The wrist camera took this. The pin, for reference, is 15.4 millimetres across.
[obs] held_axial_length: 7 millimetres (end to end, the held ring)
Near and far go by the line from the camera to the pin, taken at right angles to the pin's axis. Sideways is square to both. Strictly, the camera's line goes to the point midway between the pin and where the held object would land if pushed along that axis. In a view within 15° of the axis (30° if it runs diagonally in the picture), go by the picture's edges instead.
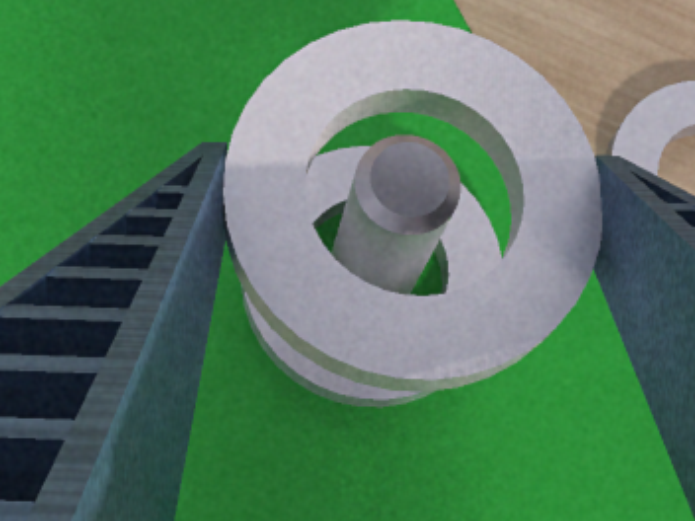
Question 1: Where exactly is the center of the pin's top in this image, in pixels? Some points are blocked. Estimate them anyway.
(409, 178)
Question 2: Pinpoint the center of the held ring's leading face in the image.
(406, 208)
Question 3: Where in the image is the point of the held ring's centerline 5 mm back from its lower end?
(412, 194)
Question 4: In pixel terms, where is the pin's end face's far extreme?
(424, 145)
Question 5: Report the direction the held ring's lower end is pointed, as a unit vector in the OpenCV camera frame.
[-0.08, 0.41, 0.91]
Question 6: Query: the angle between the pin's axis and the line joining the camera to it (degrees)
23
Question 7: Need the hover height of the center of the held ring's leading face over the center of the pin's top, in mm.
18
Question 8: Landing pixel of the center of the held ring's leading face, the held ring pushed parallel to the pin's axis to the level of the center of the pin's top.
(386, 254)
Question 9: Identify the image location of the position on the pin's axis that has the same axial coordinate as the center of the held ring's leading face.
(431, 126)
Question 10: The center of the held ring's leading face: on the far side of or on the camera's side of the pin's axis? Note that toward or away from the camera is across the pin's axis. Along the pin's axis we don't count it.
Camera's side
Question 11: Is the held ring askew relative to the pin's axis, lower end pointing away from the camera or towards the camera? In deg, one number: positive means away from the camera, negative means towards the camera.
0
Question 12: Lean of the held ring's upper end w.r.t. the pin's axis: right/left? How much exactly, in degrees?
0°
